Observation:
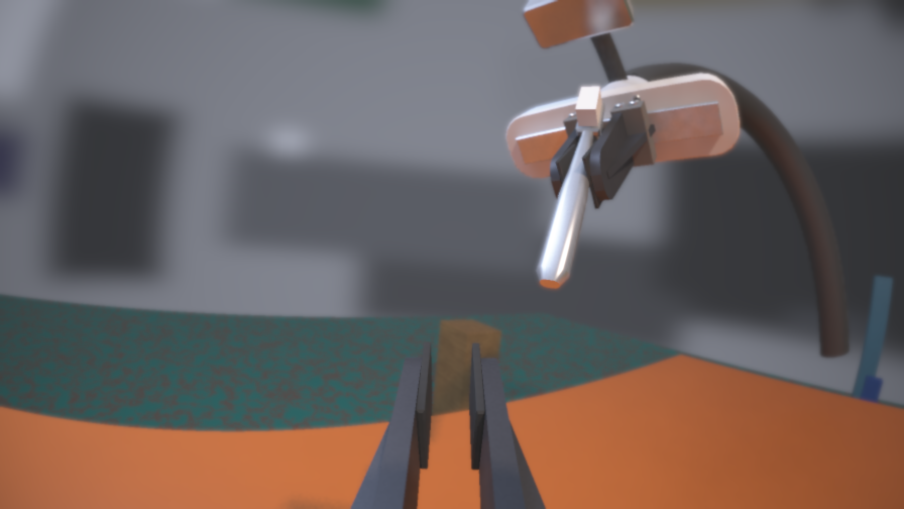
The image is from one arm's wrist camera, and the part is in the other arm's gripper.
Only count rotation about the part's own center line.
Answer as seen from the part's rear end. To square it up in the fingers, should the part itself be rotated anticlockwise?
No
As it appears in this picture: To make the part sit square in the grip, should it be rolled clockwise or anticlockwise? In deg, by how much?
Anticlockwise, 13°
